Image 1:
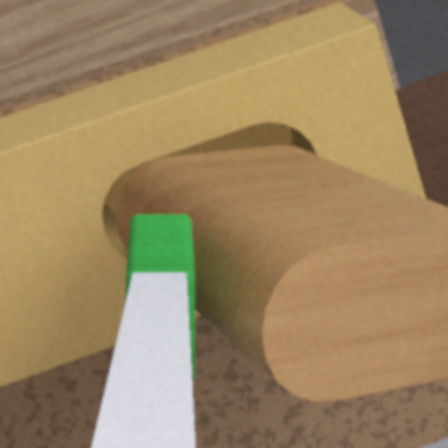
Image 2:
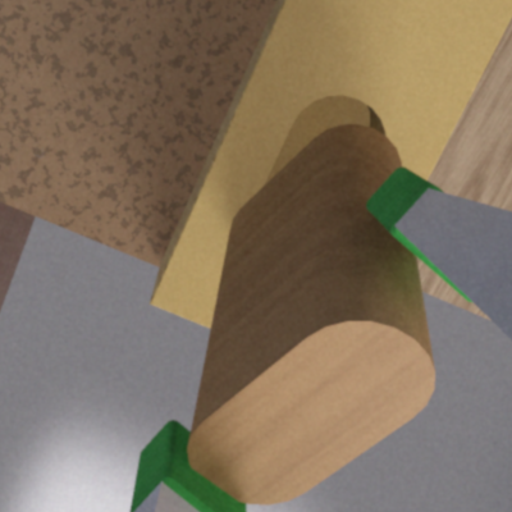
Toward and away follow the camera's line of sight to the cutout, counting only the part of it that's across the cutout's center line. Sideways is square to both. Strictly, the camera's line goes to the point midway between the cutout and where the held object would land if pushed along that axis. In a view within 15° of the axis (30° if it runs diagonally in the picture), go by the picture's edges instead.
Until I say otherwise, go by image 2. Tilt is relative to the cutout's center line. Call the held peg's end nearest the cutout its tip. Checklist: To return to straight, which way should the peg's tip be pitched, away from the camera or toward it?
The tip should be pitched 12° away from the camera.

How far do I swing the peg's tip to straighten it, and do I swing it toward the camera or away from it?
12°, away from the camera

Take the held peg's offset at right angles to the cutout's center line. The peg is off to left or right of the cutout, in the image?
Left

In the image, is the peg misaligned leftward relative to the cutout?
Yes

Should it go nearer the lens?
Yes

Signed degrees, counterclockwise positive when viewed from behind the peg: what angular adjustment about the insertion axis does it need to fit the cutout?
+18

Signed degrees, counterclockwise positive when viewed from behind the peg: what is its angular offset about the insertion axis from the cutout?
-18

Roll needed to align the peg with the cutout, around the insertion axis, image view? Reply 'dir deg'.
ccw 18

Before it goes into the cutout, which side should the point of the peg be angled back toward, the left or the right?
It should be angled back toward the left.

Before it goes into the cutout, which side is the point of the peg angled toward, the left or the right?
It's angled toward the right.

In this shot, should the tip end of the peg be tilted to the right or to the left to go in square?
It should be tilted to the left.
